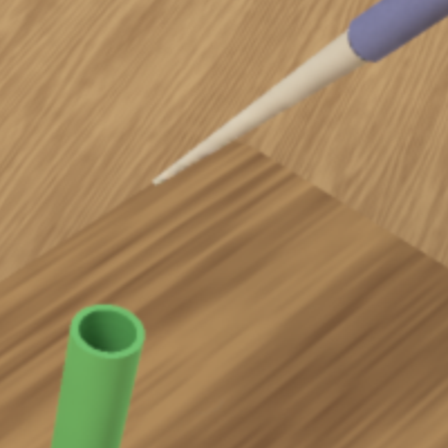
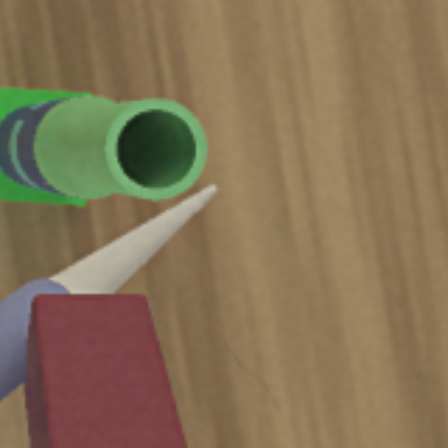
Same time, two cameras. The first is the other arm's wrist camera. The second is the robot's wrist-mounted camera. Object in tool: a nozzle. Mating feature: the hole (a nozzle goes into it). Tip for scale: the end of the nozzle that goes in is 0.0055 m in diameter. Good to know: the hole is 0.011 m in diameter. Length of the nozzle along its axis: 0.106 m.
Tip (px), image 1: (155, 182)
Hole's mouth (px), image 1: (107, 330)
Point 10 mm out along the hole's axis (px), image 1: (115, 293)
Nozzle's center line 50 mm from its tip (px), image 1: (380, 30)
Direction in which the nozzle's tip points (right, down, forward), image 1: [-0.50, 0.29, 0.81]
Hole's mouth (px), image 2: (156, 149)
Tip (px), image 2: (212, 189)
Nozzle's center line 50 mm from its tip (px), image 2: (36, 323)
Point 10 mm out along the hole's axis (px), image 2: (170, 149)
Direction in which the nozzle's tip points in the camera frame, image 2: [0.53, -0.22, 0.82]
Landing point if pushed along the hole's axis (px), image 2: (156, 182)
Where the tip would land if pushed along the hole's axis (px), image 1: (126, 321)

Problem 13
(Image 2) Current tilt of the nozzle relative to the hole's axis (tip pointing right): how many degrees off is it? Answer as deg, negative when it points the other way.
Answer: 30.9

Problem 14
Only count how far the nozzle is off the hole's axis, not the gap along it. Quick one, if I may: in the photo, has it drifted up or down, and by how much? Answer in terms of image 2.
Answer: Down, 4.6 mm

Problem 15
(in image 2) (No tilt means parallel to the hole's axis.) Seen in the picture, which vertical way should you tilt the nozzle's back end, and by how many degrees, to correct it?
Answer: Up, 12.9°

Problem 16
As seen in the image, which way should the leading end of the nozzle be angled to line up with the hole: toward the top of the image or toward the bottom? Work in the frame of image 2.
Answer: bottom
